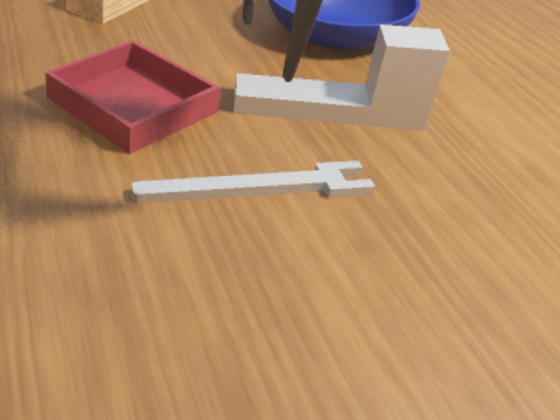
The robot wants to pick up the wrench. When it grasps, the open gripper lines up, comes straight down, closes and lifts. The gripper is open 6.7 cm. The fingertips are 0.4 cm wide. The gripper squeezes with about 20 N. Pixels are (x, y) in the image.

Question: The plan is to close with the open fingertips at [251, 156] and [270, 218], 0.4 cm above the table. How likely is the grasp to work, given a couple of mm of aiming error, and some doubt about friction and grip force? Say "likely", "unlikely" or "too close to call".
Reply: likely
